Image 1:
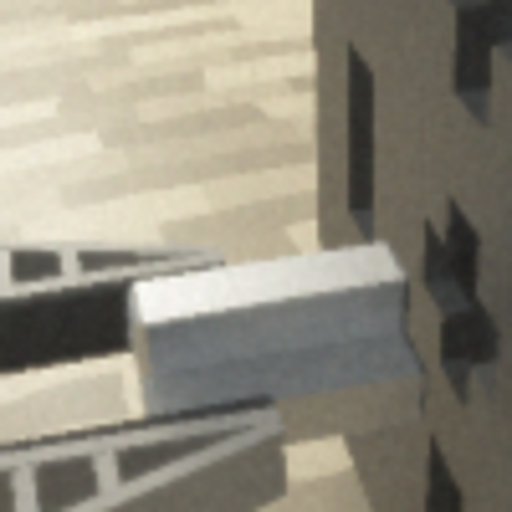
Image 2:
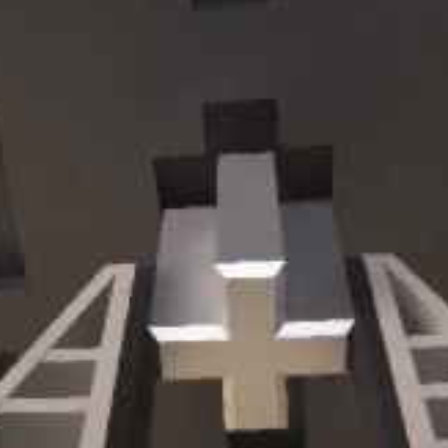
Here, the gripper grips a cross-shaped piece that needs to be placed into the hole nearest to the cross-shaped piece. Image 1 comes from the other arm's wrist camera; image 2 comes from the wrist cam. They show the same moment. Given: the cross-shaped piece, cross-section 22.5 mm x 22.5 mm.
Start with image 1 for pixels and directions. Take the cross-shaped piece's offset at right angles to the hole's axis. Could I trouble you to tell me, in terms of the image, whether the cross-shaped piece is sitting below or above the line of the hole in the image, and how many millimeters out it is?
Below, 2.3 mm
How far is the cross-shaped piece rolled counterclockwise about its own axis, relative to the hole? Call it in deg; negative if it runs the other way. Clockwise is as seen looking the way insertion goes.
-2
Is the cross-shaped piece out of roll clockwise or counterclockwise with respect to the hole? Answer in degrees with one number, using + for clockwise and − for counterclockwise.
+2
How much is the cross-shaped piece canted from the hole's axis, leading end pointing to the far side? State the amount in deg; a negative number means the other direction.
0
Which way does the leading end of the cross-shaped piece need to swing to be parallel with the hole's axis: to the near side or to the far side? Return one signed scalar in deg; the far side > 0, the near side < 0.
0
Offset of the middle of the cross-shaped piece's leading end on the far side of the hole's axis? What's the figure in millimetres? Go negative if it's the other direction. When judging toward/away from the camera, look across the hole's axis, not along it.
+1.8
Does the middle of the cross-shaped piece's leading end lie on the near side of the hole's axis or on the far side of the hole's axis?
Far side
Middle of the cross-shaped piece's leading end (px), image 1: [400, 335]
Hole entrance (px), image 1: [458, 305]
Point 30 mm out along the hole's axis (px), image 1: [211, 347]
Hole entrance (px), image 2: [245, 184]
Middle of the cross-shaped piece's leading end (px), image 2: [248, 225]
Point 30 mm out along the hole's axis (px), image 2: [249, 292]
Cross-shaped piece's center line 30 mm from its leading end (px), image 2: [253, 349]
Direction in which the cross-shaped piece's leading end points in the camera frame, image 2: [-0.03, -0.44, 0.90]
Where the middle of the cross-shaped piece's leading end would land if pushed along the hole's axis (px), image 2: [247, 202]
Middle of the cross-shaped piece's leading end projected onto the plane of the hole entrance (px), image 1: [457, 325]
